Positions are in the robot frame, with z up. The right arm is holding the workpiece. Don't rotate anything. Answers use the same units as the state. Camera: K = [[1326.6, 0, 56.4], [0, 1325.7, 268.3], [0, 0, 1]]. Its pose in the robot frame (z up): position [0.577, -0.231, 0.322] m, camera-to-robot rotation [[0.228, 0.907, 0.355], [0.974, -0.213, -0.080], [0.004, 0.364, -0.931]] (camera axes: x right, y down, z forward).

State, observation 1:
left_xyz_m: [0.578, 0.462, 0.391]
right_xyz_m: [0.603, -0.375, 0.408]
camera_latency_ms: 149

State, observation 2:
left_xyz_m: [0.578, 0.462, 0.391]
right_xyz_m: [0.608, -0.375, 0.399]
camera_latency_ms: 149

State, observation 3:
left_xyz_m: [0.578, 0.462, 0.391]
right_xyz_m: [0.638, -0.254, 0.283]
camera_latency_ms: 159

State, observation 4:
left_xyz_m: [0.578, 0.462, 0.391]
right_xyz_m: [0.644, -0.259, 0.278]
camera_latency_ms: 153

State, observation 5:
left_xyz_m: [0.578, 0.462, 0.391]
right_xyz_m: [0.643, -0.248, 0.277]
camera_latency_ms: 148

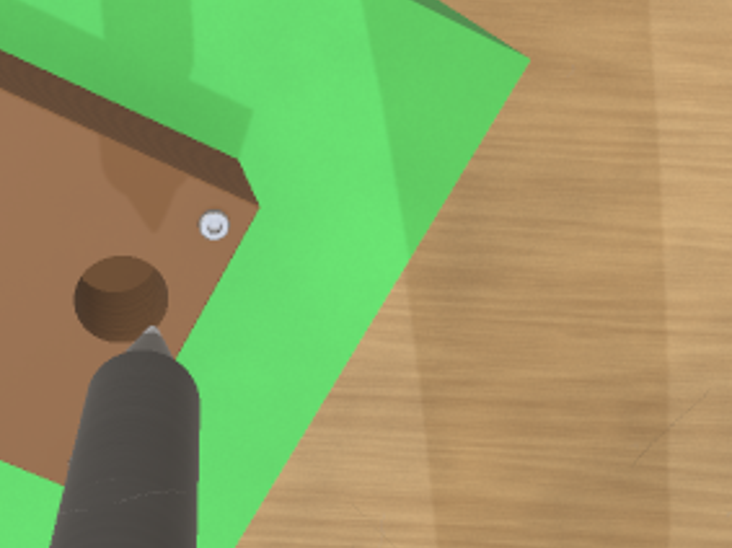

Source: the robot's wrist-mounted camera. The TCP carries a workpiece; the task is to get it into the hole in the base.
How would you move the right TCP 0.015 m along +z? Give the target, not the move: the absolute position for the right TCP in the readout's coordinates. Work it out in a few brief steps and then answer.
Now at [0.643, -0.248, 0.277]
Move by [0.000, 0.000, 0.015]
x: 0.643 + 0.000 = 0.643
y: -0.248 + 0.000 = -0.248
z: 0.277 + 0.015 = 0.292
So: [0.643, -0.248, 0.292]
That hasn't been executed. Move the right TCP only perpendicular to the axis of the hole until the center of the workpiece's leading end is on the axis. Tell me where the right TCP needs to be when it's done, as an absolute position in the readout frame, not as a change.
[0.647, -0.252, 0.277]
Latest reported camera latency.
148 ms
